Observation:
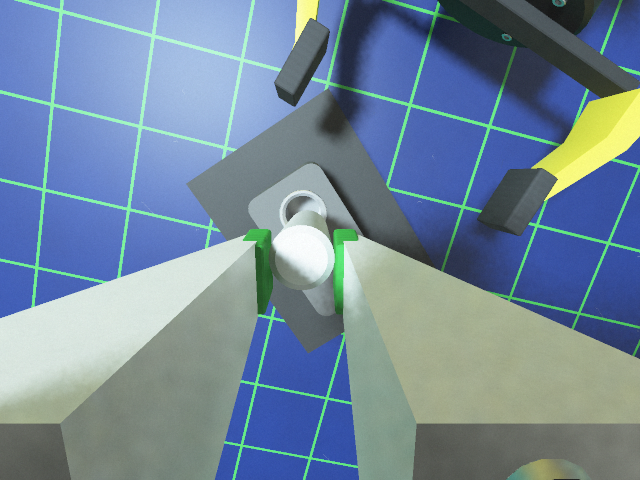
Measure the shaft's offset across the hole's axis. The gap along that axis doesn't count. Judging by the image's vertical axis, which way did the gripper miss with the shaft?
Down
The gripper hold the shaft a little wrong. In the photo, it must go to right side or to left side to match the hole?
Left side
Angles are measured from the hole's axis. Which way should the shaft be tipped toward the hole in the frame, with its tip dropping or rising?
rising
